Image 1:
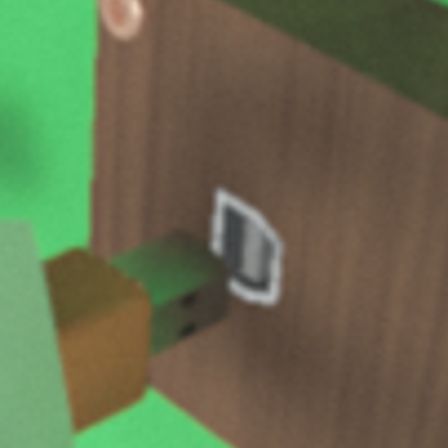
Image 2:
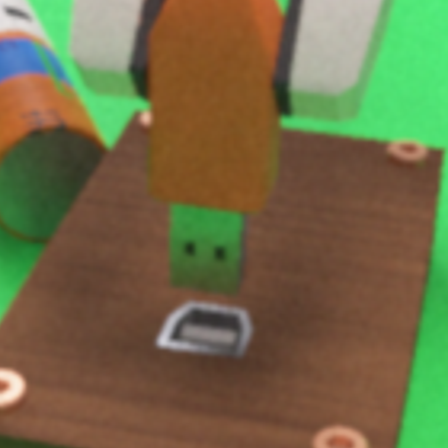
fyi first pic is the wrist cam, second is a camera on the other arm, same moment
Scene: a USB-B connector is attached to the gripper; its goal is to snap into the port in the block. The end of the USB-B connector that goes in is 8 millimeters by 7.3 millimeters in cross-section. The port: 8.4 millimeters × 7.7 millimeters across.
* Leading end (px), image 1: (205, 277)
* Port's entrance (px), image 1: (246, 252)
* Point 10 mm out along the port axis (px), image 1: (171, 285)
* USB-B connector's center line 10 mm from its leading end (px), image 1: (128, 314)
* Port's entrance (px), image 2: (208, 328)
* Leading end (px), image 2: (209, 276)
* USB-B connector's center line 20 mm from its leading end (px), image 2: (216, 122)
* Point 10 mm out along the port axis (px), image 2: (209, 257)
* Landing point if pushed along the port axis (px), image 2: (209, 322)
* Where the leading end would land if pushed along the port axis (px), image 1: (254, 255)
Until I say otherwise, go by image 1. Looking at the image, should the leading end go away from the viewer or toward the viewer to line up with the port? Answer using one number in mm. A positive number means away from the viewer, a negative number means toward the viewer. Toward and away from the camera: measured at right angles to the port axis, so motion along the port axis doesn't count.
1.0
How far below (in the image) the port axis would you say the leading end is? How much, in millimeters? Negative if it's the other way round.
0.6
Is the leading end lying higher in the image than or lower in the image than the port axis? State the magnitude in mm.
Lower, 0.6 mm
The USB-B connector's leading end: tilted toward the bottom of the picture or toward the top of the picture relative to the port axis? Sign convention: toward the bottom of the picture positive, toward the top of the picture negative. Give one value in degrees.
-2
